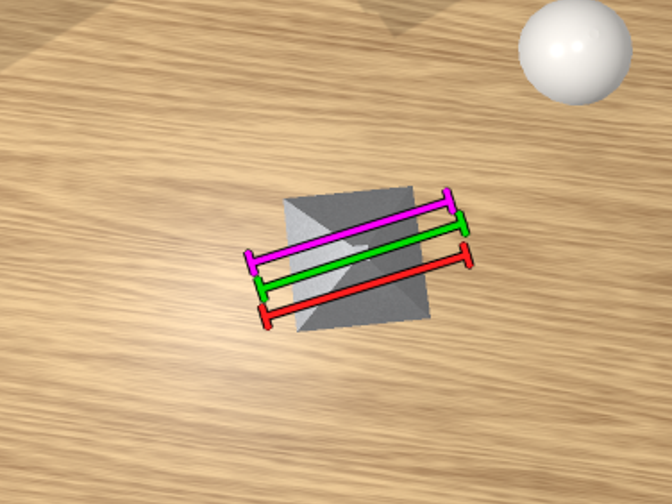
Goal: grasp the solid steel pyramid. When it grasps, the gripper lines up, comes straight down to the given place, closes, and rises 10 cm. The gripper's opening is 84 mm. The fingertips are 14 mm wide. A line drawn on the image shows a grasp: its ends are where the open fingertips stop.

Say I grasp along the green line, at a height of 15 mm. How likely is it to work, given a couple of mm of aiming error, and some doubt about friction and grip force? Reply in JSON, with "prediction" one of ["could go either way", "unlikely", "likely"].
{"prediction": "unlikely"}
